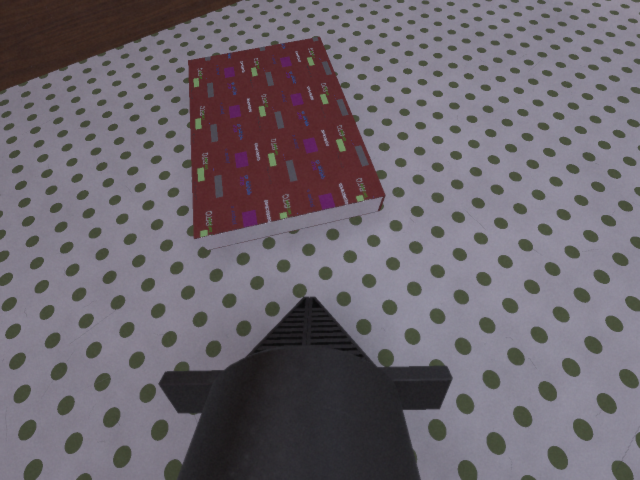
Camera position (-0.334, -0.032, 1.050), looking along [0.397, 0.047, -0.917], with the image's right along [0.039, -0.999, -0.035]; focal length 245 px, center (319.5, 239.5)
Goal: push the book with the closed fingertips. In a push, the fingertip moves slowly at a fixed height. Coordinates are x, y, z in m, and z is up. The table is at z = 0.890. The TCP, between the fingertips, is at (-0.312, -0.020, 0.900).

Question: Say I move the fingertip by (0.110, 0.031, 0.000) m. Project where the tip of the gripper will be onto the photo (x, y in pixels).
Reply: (279, 161)

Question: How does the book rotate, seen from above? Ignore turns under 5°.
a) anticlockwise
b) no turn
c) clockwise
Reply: b
